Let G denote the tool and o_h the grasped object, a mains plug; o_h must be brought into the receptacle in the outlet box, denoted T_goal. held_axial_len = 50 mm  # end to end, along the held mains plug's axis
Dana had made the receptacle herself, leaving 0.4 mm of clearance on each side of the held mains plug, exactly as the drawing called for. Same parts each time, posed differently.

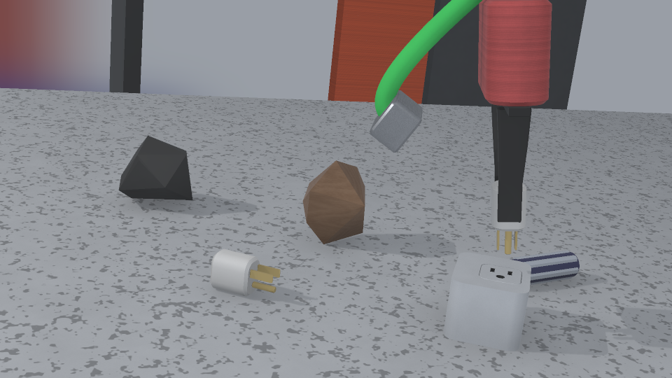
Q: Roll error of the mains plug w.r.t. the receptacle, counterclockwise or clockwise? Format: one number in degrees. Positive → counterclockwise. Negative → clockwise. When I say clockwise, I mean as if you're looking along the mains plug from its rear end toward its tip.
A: 8
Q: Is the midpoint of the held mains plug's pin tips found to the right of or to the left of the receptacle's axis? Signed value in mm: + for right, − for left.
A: 1.8

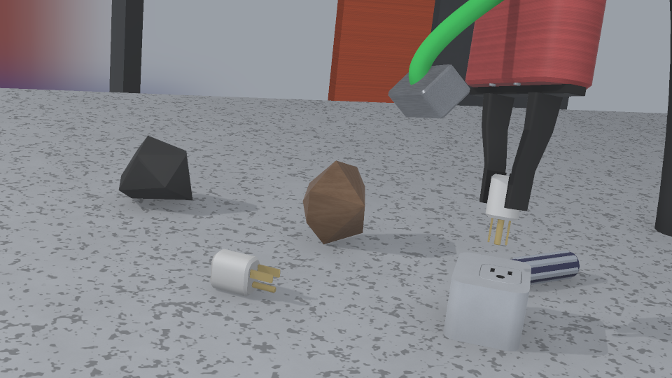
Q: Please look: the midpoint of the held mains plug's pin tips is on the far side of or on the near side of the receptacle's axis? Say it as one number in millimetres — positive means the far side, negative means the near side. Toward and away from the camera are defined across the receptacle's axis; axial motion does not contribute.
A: 0.5
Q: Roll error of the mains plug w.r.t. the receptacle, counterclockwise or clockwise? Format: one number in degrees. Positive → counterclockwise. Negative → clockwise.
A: 1
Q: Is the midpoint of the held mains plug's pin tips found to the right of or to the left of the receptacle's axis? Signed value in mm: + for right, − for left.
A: -6.1

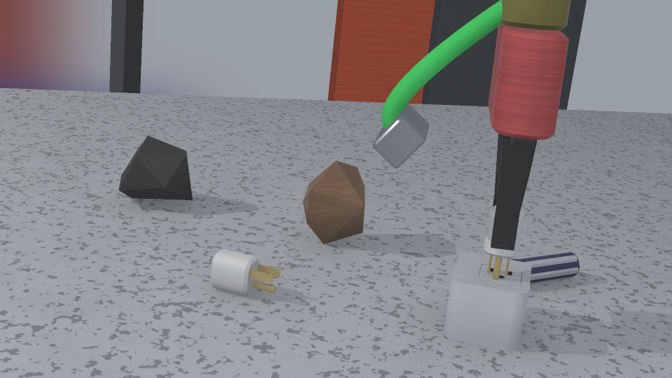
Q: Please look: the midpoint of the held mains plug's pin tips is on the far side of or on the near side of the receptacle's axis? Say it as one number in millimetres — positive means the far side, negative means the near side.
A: -6.0
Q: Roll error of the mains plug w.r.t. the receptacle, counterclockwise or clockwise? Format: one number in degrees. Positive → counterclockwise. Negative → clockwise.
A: -2
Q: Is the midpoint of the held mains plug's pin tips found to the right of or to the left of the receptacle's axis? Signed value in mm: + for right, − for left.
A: -2.8

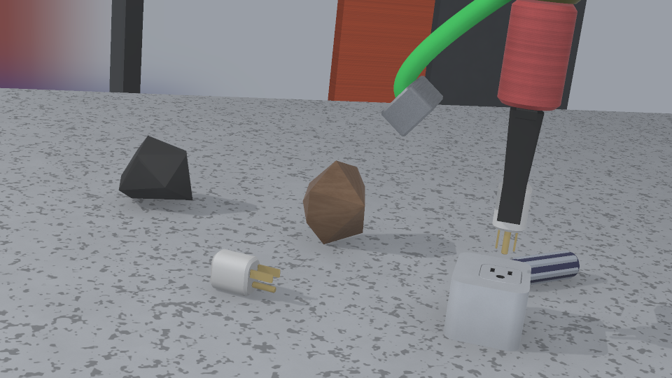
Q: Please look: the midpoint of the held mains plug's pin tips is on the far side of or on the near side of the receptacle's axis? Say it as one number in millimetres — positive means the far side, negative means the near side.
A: 0.0
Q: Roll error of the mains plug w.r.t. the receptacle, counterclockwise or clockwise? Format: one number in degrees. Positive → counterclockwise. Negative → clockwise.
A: 0
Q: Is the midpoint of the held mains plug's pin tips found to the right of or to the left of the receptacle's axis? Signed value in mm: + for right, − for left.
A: 0.0

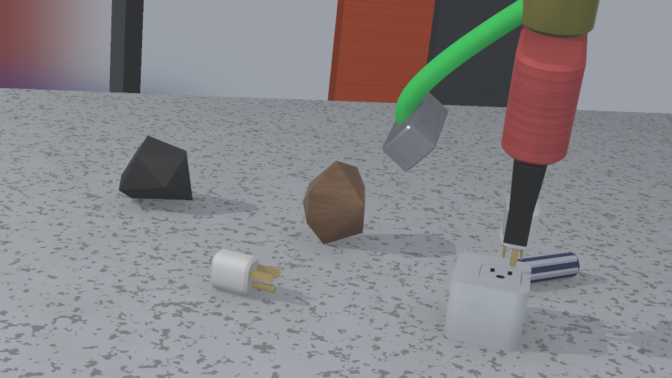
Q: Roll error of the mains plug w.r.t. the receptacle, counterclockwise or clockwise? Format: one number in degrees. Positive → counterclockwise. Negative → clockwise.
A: 7
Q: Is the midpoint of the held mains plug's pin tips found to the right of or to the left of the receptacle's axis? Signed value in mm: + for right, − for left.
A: 6.5

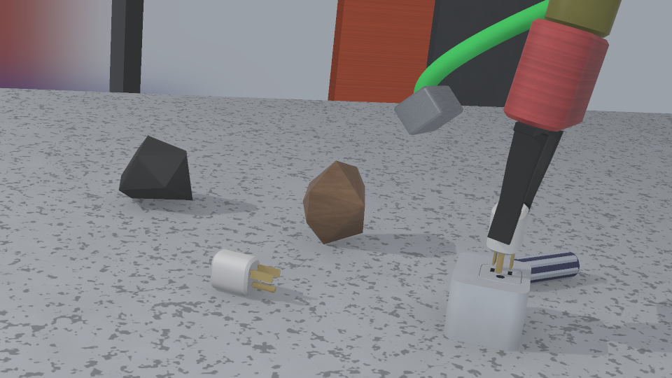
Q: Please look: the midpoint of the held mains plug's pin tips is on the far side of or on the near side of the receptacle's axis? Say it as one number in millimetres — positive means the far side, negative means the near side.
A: 2.8
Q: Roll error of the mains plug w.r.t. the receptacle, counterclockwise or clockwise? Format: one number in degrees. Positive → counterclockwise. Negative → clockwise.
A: -10
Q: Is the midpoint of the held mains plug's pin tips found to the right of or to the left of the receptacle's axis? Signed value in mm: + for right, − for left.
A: -0.8

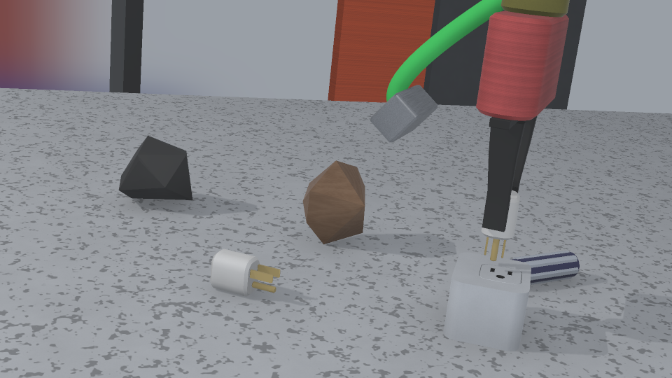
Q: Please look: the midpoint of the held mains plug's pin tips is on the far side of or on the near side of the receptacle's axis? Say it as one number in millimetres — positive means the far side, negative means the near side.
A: 9.6
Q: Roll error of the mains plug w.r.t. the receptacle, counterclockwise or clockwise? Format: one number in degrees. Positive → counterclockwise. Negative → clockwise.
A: 2
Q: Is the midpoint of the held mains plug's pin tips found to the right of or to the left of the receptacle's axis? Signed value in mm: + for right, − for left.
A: -7.2
